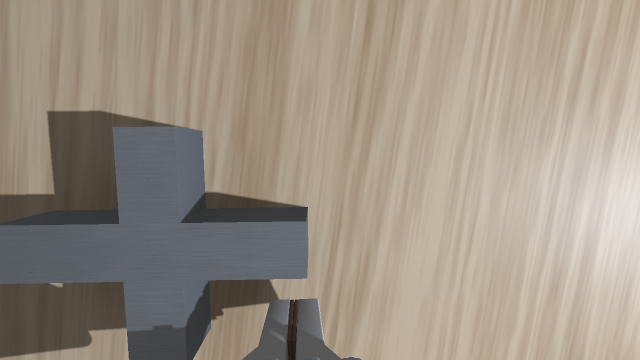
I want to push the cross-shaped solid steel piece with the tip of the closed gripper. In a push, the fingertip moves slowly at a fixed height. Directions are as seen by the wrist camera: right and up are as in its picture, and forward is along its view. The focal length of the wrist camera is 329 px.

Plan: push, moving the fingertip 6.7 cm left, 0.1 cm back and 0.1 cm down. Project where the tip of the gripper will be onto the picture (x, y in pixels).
[147, 314]

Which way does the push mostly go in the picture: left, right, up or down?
left

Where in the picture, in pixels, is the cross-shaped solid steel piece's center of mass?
[168, 241]

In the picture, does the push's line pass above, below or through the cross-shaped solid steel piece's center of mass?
Below it

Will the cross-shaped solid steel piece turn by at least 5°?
Yes.
